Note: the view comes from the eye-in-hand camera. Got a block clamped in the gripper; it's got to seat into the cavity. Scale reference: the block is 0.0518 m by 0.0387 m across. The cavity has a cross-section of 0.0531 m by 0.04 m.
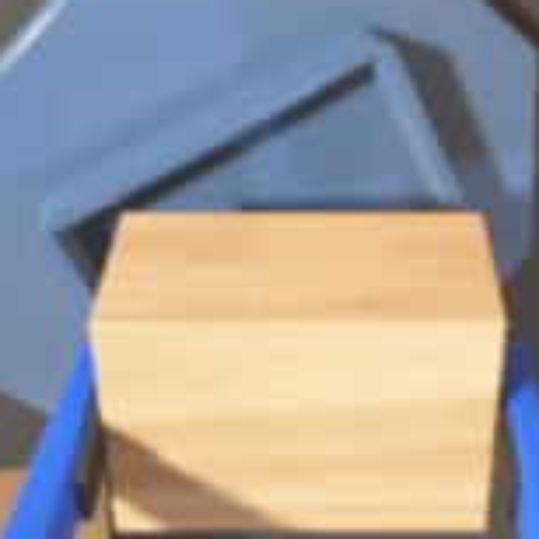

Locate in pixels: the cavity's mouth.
(279, 244)
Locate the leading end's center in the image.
(303, 313)
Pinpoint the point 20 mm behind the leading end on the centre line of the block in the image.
(299, 433)
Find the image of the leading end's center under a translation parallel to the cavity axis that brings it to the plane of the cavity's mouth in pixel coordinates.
(285, 267)
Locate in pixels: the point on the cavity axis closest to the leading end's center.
(297, 289)
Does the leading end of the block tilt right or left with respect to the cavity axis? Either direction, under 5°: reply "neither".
right
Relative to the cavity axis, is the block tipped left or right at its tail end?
left
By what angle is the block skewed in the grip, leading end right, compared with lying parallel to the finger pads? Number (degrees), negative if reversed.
0
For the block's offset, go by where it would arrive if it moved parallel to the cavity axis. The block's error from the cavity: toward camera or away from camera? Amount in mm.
Away from camera, 4.6 mm.
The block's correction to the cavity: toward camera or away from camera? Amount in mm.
Toward camera, 4.6 mm.
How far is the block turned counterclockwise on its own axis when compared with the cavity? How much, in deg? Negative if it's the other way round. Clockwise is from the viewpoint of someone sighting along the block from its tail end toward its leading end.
-23
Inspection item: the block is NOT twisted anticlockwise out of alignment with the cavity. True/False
True
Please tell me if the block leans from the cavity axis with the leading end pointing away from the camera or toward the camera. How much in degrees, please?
toward, 2°
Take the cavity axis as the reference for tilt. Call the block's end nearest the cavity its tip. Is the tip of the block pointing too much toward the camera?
Yes
